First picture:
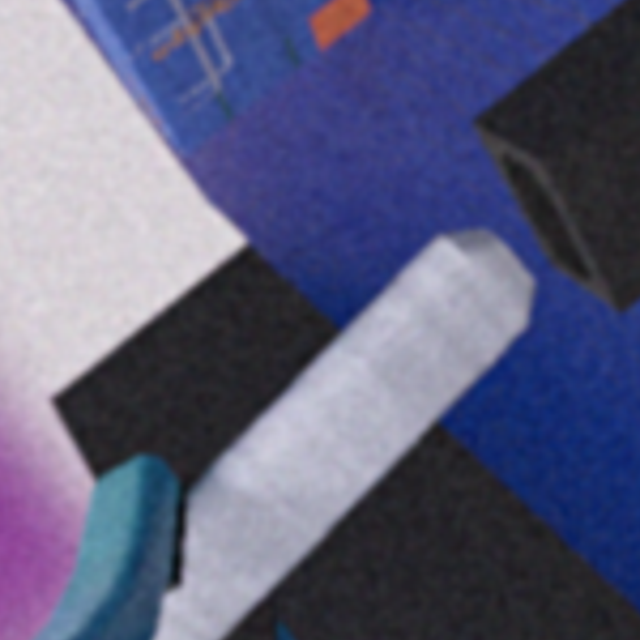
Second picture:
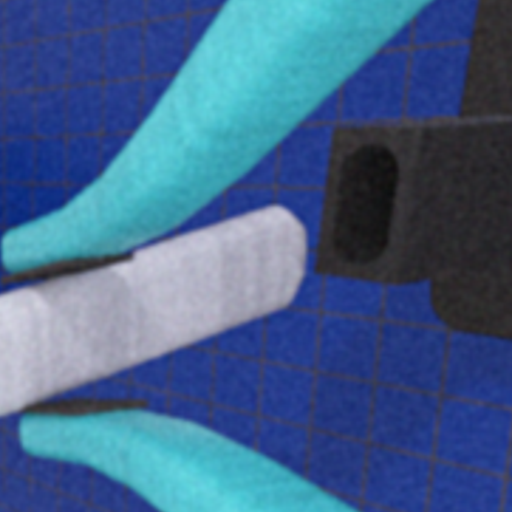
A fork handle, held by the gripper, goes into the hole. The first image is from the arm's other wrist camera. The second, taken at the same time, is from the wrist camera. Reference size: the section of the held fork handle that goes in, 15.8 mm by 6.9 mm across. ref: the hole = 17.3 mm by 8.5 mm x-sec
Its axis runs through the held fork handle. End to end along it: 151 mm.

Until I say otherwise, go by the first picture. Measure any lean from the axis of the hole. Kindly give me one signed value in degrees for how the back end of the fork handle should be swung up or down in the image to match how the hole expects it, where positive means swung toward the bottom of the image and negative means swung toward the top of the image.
-6.6°

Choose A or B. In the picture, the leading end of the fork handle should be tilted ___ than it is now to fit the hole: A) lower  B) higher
A

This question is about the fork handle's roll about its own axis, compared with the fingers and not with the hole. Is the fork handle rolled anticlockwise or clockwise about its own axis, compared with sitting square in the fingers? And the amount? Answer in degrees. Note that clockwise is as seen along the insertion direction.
17.1° clockwise

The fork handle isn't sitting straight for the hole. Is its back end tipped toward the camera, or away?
Away

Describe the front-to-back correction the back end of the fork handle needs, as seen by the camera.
Leaning toward the camera

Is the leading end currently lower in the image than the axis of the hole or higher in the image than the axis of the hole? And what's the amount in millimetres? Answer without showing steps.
0.5 mm lower

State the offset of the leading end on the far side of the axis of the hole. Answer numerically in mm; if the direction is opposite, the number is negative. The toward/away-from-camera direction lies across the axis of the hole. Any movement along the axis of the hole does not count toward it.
11.0

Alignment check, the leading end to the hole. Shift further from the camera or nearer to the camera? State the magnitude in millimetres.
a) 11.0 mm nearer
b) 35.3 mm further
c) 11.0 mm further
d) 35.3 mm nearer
a

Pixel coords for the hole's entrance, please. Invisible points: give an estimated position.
(546, 218)

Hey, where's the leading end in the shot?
(508, 255)

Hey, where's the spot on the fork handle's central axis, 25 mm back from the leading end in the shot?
(348, 419)

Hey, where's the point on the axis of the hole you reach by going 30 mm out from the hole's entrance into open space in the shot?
(317, 403)

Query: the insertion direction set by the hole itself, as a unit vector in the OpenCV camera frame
[0.78, -0.62, 0.08]

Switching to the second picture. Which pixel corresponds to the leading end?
(292, 251)

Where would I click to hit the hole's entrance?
(364, 205)

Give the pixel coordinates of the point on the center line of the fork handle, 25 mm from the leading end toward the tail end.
(174, 294)

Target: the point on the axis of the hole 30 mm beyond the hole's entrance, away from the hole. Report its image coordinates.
(218, 223)

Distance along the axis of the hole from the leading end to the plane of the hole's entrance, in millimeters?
3.0 mm

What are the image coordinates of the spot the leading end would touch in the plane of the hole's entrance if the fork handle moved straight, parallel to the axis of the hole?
(305, 249)

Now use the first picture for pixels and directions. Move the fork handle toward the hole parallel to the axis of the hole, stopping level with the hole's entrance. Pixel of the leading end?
(530, 238)

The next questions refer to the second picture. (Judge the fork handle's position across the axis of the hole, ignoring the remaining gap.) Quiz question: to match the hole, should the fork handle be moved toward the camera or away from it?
Toward it
